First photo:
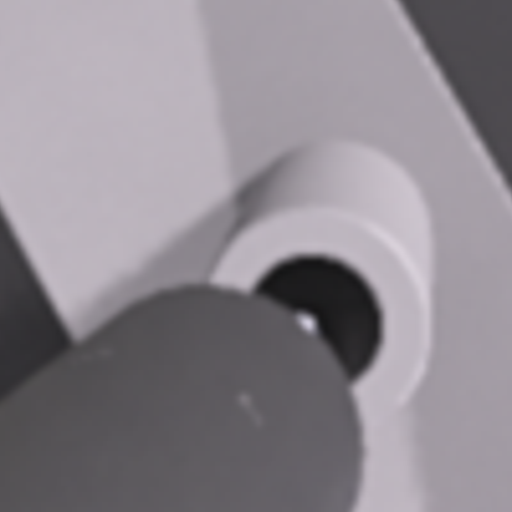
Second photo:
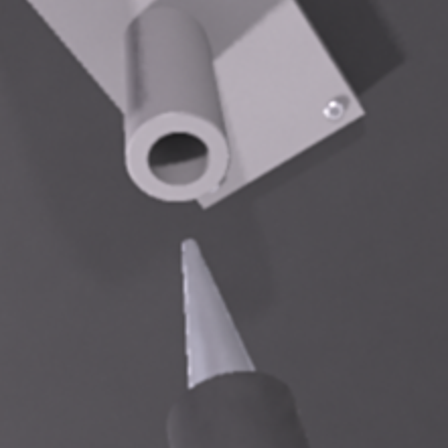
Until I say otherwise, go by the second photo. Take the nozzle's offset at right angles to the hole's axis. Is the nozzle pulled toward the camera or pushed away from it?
pushed

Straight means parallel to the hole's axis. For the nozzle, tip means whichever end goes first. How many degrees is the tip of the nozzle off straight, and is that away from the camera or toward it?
2°, toward the camera

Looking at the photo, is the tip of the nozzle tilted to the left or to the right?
To the left.

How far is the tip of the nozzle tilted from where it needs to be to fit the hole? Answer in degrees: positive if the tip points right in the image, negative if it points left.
-4°

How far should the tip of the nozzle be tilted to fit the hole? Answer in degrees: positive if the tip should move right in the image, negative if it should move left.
+4°
